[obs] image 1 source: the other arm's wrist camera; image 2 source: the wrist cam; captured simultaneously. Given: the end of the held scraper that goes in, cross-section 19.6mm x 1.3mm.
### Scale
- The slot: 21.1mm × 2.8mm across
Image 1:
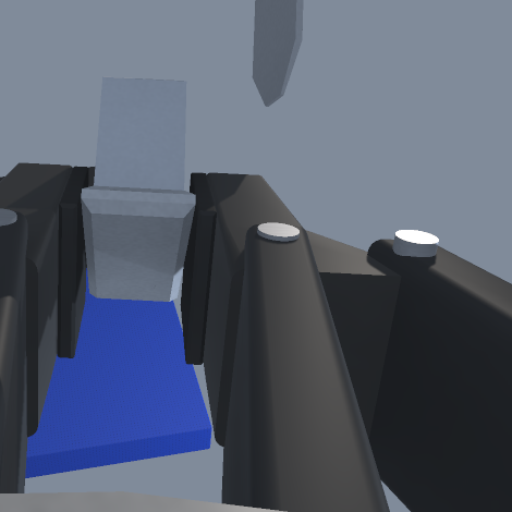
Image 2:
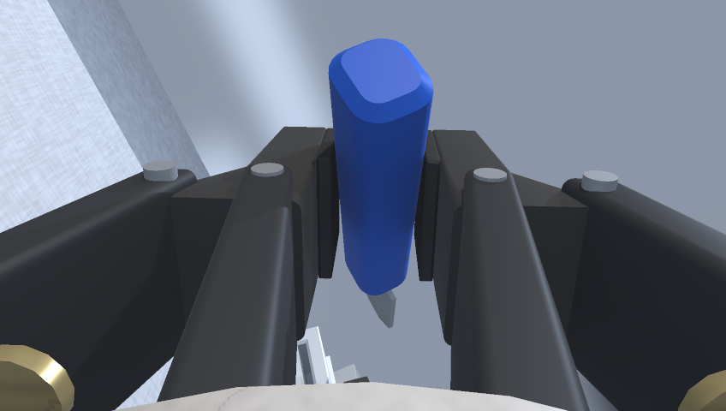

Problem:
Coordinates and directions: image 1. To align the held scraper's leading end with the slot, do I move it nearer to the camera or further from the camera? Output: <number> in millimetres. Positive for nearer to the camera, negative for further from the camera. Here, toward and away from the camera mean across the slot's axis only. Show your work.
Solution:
Image 1: tip at [274, 100], slot at [141, 135]
Image 2: tip at [374, 307], slot at [306, 370]
Let g be the gap along the axis, d the offset away from image 1's camera, and s the offset to the right in image 1
s ≈ 23.6 mm
In image 1 it looks 7.7 mm out along the axis: 0.82 g - 0.57 d + 0.06 s = 7.7
In image 2 it looks 11.2 mm out along the axis: 0.53 g + 0.83 d - 0.17 s = 11.2
Solving: g = 14.1 mm, d = 9.3 mm
Answer: 9.3

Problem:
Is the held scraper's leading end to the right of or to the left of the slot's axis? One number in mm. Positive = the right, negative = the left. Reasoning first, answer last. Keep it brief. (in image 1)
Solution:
Tip at [274, 100], slot at [141, 135]
Gap along the axis ≈ 13.9 mm
Pushed straight in, it lands at [276, 164]
Its miss has a component of 135.3 px to the right
Scale that way ≈ 5.74 px/mm
Offset = 135.3 / 5.74 = 23.6 mm
Answer: 23.6

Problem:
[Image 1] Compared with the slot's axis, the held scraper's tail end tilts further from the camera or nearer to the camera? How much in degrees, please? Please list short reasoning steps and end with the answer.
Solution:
Tip at [274, 100]
10 mm back along its center line: [276, 49]
If it were straight, that would be at [272, 58]
The difference has a component of 10.8 px nearer to the camera
At about 3.57 px/mm, that's 10.8 / 3.57 = 3.0 mm
Its tail end leans asin(3.0 / 10) = 17° that way, so its tip points further from the camera
Answer: Nearer, 17°

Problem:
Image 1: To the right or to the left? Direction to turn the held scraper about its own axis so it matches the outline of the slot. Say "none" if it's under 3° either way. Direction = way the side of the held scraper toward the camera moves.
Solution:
Left

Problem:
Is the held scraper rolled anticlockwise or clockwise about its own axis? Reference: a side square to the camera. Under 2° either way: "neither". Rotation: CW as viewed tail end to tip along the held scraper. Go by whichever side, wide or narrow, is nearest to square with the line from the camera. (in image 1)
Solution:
Anticlockwise

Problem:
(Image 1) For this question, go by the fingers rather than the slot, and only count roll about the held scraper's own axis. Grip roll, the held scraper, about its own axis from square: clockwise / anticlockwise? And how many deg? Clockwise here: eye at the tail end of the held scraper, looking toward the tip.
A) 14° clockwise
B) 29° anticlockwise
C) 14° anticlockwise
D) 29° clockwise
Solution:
B

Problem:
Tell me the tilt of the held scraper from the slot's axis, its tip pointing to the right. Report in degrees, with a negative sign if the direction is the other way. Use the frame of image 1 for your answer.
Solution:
-2

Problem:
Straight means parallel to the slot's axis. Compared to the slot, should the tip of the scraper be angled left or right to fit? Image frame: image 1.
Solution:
Right.
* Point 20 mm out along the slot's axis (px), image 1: [146, 44]
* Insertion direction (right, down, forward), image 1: [-0.05, 0.91, -0.42]
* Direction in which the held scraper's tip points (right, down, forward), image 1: [-0.05, 0.99, -0.13]
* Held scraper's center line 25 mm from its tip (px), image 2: [375, 276]
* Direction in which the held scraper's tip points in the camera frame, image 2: [0.01, 0.49, 0.87]
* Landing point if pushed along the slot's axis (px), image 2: [377, 334]
